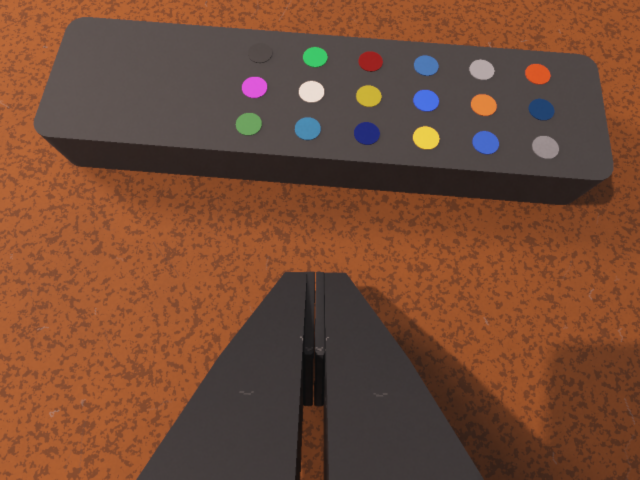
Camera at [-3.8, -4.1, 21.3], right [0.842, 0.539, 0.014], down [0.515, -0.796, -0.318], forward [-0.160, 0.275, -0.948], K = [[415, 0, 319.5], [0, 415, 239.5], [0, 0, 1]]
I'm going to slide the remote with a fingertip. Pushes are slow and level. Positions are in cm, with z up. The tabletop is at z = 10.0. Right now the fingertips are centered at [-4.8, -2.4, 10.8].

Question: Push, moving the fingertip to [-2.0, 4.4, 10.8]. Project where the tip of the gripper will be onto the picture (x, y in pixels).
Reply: [524, 154]

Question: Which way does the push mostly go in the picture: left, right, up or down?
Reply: right

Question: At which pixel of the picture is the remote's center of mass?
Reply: [325, 111]

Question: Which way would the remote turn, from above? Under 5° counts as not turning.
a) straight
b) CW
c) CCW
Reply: c
